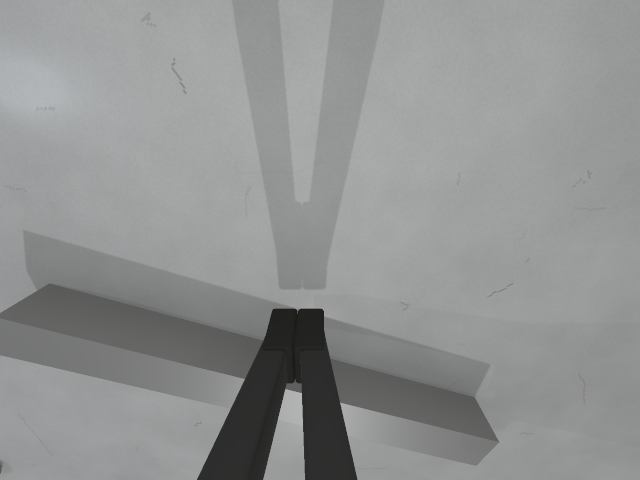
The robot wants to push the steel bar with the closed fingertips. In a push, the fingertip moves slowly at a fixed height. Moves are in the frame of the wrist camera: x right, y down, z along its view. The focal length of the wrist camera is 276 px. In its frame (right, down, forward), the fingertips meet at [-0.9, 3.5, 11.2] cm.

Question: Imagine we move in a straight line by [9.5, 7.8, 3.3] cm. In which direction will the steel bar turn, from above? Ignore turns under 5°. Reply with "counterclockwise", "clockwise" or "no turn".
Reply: clockwise
